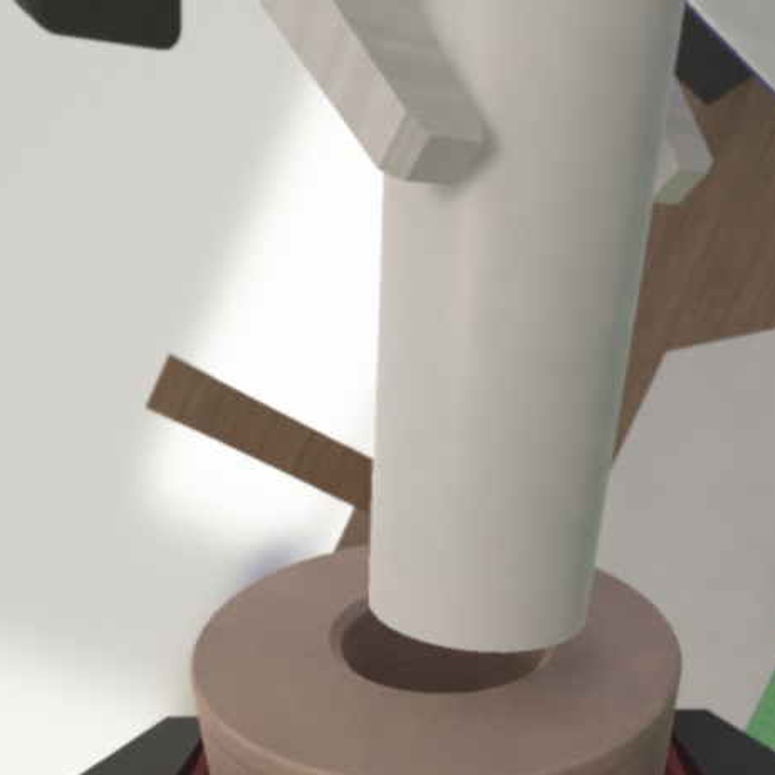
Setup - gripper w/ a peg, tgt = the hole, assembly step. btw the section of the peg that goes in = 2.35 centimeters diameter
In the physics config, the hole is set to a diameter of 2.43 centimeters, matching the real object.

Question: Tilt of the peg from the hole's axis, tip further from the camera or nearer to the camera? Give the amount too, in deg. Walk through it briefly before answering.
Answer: If it were straight, the peg would be seen about 63° from end-on
It's seen about 68° from end-on
Its tail end leans 68 - 63 = 5° further from the camera, so its tip points nearer to the camera
=> nearer, 5°
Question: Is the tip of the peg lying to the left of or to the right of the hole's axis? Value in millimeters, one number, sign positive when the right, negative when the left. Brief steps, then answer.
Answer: Tip at [477, 603], hole at [443, 628]
Gap along the axis ≈ 5.5 mm
Pushed straight in, it lands at [476, 646]
Its miss has a component of 32.9 px to the right
Scale that way ≈ 8.68 px/mm
Offset = 32.9 / 8.68 = 3.8 mm
=> 3.8
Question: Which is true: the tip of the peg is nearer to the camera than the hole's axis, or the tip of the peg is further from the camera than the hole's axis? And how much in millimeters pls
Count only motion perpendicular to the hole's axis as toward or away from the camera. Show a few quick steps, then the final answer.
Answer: Tip at [477, 603], hole at [443, 628]
Gap along the axis ≈ 5.5 mm
Pushed straight in, it lands at [476, 646]
Its miss has a component of 17.4 px nearer to the camera
Scale that way ≈ 4.31 px/mm
Offset = 17.4 / 4.31 = 4.0 mm
=> nearer, 4.0 mm
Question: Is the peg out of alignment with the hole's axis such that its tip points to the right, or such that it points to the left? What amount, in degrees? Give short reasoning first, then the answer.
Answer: Tip at [477, 603]
50 mm back along its center line: [530, 39]
If it were straight, that would be at [486, 20]
The difference has a component of 46.7 px to the right
At about 12.66 px/mm, that's 46.7 / 12.66 = 3.7 mm
Its tail end leans asin(3.7 / 50) = 4° that way, so its tip points to the left
=> left, 4°
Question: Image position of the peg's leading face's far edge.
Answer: [474, 567]
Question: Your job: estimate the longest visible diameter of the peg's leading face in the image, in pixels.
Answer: 217 px
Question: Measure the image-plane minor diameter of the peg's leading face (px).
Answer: 83 px
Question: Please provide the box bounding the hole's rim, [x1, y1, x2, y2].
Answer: [340, 585, 547, 686]
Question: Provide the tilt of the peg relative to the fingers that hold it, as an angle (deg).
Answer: 41°
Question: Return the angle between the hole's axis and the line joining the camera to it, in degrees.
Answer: 61°
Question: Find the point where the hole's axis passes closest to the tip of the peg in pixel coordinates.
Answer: [443, 587]
